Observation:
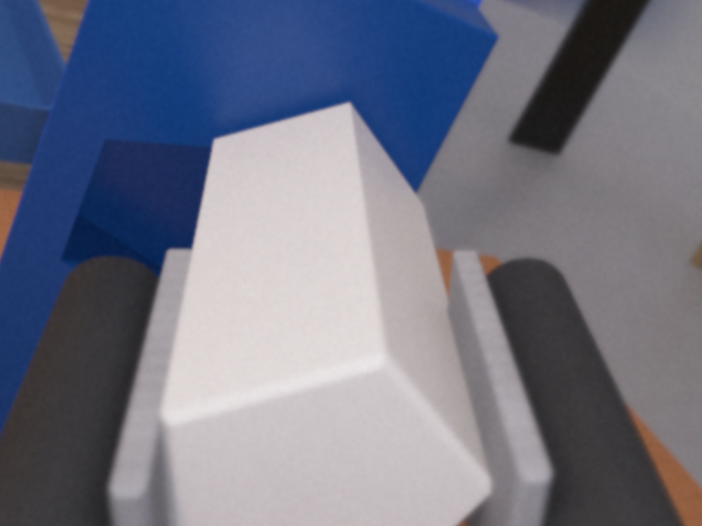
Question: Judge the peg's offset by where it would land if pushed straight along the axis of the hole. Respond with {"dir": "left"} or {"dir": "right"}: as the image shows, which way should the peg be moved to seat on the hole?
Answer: {"dir": "left"}
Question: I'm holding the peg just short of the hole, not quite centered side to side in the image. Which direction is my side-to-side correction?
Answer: Leftward.
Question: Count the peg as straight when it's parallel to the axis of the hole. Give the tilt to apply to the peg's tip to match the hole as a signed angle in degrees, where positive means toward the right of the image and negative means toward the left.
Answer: -2°
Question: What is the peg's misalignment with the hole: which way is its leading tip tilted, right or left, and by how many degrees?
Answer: Right, 2 degrees
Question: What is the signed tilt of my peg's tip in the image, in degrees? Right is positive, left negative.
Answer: 2°
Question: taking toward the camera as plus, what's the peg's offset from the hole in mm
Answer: +5.6 mm
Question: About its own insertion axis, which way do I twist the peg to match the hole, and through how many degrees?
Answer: Clockwise, through 22 degrees.
